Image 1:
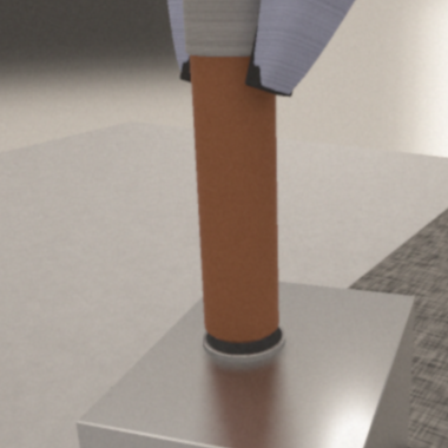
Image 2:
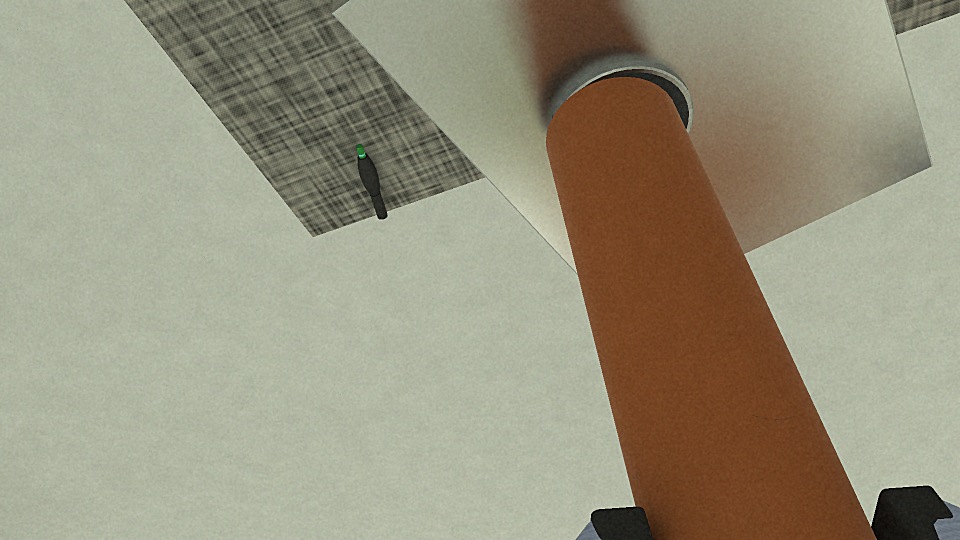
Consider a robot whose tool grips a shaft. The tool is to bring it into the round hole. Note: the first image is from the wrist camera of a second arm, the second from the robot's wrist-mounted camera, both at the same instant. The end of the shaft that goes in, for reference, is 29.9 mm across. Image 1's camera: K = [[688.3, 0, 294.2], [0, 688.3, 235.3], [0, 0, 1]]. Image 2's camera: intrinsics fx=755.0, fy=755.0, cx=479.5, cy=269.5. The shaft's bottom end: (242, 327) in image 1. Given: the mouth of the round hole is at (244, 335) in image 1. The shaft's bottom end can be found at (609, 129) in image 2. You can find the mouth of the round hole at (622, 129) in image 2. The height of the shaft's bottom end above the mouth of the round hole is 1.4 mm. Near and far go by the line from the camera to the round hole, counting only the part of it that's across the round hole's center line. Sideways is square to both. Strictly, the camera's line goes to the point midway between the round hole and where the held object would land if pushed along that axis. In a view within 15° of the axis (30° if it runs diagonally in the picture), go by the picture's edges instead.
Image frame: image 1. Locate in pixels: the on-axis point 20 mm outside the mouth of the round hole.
(242, 289)
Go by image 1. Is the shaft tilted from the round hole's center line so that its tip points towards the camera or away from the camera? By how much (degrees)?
0°
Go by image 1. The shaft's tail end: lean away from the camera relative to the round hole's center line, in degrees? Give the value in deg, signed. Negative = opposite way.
0
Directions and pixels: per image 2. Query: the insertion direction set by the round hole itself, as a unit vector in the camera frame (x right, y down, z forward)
[-0.10, -0.74, 0.67]
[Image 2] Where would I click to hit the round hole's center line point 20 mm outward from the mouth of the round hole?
(643, 187)
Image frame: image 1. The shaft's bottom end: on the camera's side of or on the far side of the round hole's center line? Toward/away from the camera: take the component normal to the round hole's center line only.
far side
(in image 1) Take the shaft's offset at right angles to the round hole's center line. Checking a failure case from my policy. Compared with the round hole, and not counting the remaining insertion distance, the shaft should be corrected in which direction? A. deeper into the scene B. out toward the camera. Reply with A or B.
B
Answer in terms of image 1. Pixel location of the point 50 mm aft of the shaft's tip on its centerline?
(238, 208)
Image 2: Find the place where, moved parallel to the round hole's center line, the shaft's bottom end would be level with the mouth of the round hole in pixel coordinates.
(608, 125)
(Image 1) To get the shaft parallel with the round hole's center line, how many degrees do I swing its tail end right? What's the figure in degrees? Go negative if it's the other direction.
-1
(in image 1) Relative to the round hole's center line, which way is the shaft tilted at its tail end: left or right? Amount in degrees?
right, 1°
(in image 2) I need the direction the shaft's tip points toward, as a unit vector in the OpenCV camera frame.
[-0.10, -0.73, 0.68]
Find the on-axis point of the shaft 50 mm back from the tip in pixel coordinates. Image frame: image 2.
(668, 295)
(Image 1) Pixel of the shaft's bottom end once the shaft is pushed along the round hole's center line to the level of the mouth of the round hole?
(242, 330)
